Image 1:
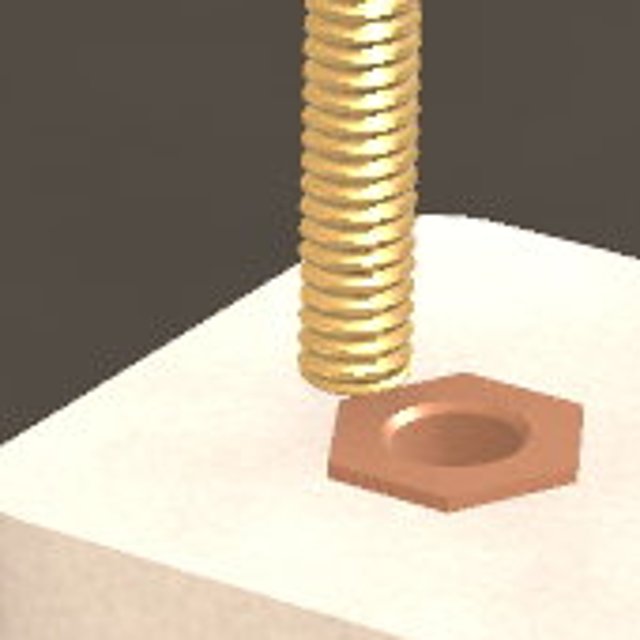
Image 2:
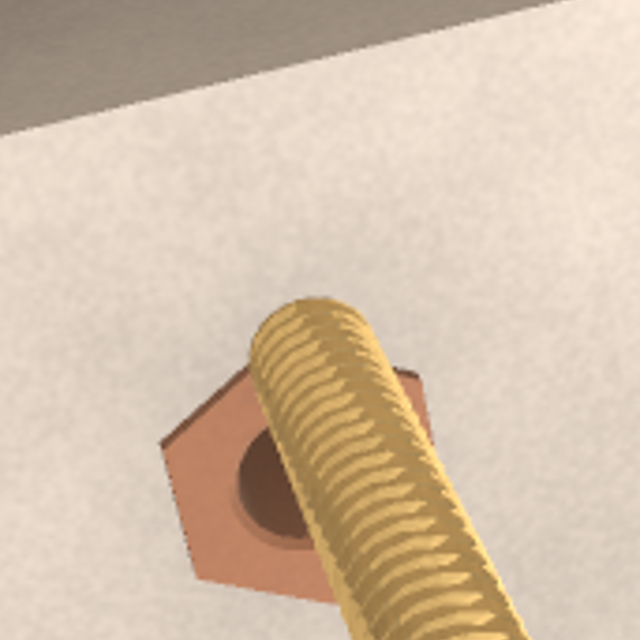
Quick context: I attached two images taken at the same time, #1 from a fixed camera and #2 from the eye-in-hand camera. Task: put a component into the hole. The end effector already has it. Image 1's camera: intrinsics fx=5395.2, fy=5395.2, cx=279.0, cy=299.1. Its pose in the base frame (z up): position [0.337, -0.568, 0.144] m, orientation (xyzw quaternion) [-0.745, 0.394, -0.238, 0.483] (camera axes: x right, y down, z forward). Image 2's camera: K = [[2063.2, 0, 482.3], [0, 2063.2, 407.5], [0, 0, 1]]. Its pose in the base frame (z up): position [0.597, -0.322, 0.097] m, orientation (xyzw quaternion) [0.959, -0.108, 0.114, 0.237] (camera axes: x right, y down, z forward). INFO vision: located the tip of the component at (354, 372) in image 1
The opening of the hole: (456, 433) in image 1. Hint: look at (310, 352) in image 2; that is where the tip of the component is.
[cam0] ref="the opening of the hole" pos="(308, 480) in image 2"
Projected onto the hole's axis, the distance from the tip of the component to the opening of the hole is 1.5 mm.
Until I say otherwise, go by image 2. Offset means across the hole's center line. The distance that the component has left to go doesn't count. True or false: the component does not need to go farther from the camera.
False

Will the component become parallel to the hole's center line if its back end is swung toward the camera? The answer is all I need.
Yes

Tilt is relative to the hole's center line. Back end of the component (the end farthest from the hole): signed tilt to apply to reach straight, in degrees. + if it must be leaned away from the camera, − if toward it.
-3°

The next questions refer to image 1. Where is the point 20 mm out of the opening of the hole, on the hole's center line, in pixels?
(452, 160)

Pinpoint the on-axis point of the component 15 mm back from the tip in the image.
(359, 174)

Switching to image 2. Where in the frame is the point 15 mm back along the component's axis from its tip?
(366, 477)

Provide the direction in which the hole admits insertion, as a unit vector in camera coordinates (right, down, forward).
[-0.27, -0.43, 0.86]

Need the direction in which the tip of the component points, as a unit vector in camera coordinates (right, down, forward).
[-0.27, -0.48, 0.84]

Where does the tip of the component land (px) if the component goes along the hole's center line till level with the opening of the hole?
(305, 342)

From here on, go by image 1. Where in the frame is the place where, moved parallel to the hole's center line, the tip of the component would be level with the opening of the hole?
(355, 391)
